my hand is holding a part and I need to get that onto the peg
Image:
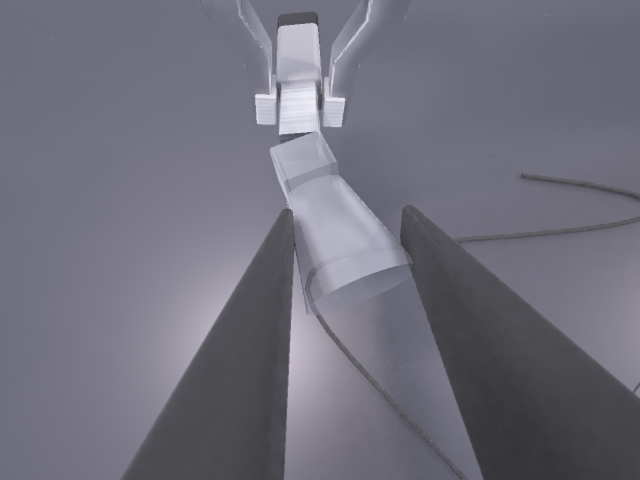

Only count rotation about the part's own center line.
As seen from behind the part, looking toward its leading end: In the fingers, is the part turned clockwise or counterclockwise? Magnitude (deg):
counterclockwise, 6°

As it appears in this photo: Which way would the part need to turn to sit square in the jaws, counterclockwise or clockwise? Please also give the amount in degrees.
clockwise, 6°
